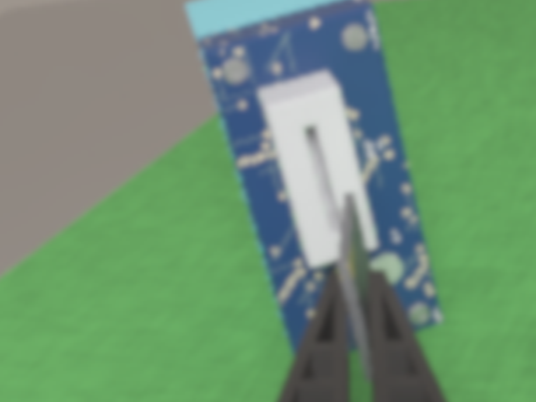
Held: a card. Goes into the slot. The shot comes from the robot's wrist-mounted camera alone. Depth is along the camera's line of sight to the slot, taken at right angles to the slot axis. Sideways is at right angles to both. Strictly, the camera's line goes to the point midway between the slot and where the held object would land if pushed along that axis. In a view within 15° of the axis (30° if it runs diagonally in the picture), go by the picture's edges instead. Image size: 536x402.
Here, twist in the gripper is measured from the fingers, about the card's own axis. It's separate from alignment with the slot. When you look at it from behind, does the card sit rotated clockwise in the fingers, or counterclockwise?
counterclockwise
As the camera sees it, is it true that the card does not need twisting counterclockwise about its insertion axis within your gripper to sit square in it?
Yes
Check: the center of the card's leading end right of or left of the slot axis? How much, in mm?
0.5 mm right
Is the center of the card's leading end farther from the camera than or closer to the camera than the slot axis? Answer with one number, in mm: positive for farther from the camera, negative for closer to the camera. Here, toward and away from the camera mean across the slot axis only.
10.2
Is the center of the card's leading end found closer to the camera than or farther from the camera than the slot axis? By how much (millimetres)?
10.2 mm farther
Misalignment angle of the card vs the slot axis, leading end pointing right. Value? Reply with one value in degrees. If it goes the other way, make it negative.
13
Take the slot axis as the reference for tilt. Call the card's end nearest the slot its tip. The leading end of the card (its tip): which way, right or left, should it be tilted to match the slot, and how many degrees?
Left, 13°
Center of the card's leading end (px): [361, 246]
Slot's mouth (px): [324, 180]
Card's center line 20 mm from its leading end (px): [359, 292]
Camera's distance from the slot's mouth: 22.0 cm
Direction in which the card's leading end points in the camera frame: [0.01, -0.43, 0.90]
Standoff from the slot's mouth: 14.9 mm
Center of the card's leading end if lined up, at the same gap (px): [337, 205]
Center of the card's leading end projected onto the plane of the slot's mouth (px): [347, 219]
